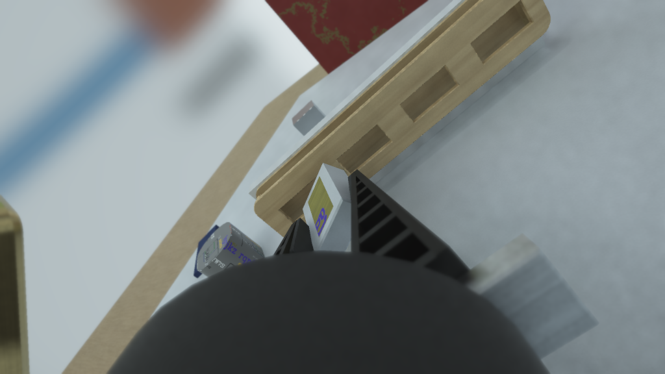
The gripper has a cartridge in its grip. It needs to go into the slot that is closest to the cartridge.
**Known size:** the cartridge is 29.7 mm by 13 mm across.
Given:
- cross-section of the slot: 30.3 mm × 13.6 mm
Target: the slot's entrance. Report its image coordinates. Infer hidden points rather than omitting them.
(304, 201)

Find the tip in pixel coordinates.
(322, 189)

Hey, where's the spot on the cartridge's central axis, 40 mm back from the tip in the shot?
(337, 222)

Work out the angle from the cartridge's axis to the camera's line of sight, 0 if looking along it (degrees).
25°

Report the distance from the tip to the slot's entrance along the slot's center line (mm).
8.1 mm

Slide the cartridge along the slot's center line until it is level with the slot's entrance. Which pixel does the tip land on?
(321, 183)

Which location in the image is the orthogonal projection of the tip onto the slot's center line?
(305, 208)

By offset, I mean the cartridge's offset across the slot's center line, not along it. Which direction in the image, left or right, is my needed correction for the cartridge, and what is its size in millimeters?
Left, 11.4 mm

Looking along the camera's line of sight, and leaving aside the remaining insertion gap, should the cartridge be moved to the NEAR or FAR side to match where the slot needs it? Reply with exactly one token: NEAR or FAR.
FAR

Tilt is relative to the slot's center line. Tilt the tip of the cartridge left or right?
Right

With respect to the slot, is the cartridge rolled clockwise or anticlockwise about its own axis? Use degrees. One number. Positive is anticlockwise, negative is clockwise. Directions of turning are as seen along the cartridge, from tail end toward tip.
24

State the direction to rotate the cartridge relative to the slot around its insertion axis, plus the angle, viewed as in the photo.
clockwise, 24°

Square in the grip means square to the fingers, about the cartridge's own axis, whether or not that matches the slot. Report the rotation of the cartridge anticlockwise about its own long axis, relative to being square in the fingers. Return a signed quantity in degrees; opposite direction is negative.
24
